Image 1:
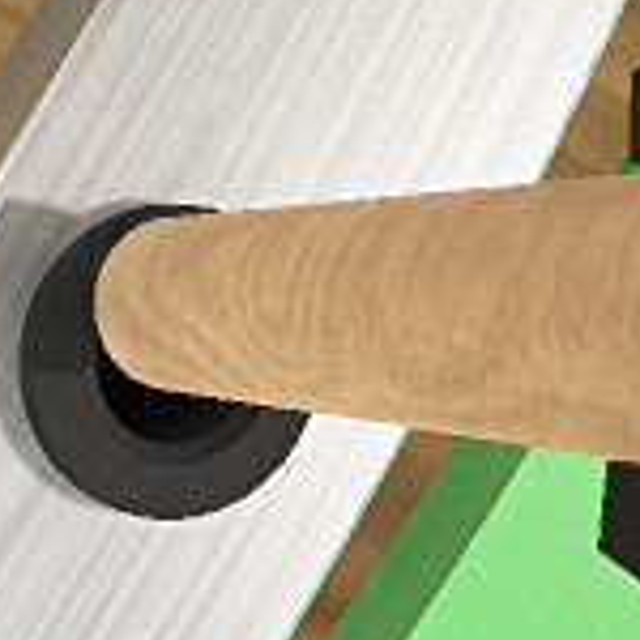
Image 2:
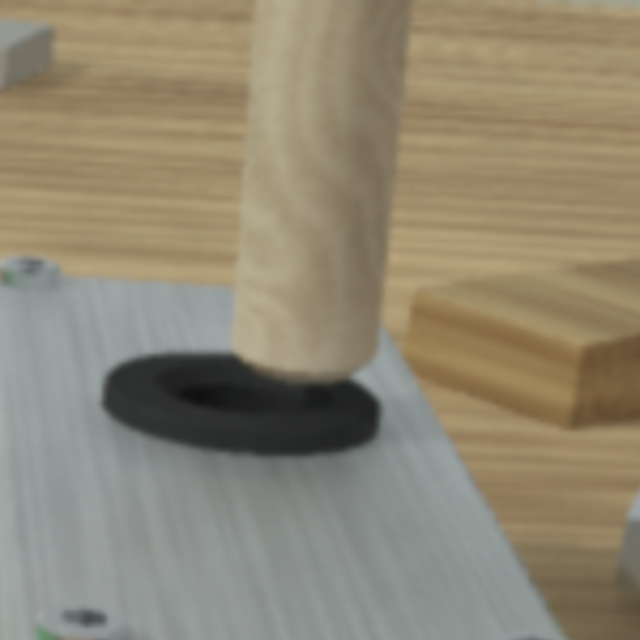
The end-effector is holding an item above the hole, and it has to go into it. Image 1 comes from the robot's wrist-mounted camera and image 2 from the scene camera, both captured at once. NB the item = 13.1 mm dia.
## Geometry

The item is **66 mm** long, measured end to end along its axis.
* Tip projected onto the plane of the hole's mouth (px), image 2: [298, 400]
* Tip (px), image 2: [303, 363]

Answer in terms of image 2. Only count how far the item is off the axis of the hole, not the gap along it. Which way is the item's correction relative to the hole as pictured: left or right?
Left

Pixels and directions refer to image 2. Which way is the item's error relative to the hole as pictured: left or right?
Right
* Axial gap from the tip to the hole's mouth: 3.4 mm
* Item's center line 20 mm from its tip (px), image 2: [322, 138]
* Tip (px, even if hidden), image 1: [165, 303]
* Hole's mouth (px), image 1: [180, 363]
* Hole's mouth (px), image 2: [242, 388]
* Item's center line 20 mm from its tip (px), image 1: [295, 307]

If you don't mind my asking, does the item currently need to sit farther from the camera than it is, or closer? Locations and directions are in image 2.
farther

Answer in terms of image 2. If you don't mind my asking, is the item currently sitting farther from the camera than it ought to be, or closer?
closer

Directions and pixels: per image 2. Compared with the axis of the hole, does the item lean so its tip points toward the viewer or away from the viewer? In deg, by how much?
5 degrees away
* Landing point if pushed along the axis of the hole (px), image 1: [151, 301]
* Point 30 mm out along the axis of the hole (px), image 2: [285, 46]
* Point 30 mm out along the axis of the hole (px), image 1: [351, 403]

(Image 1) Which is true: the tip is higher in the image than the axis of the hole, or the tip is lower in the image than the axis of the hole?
Higher

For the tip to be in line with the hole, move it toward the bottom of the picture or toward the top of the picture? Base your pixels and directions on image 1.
Down
